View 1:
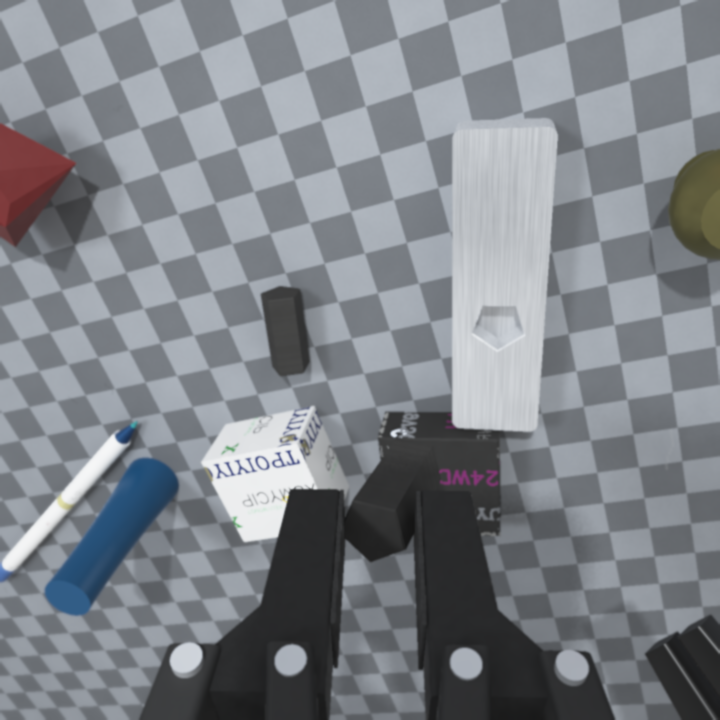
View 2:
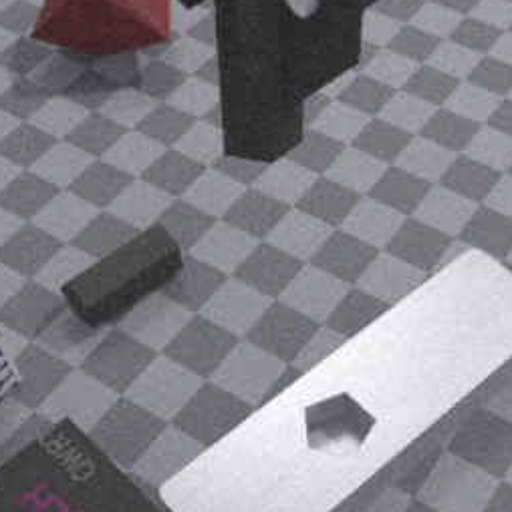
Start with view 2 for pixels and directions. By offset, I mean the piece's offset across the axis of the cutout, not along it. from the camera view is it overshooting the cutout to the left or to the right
to the left
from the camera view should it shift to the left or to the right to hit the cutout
to the right
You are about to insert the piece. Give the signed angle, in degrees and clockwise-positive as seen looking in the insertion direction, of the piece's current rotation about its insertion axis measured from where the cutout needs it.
+4°
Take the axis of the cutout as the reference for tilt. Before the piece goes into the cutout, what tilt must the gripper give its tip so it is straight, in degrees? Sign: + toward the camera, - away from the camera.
-13°
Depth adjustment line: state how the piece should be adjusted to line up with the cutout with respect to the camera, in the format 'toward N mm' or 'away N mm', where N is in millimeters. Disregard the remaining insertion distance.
toward 13 mm
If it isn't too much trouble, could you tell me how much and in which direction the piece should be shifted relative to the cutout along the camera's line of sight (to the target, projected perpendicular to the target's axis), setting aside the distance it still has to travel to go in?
13 mm toward the camera
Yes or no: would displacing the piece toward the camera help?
Yes
